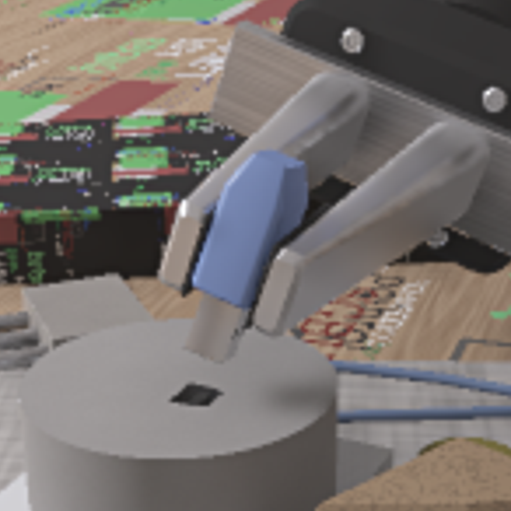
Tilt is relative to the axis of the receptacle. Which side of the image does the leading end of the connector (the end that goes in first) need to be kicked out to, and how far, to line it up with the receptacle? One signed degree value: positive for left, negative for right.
-20°
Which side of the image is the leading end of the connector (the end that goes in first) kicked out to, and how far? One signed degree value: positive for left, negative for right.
20°
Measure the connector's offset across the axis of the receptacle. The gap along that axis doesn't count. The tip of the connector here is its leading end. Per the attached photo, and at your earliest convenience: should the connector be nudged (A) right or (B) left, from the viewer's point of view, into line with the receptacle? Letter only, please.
B
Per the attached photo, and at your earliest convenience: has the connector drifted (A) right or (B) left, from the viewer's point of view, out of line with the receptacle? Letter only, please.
A
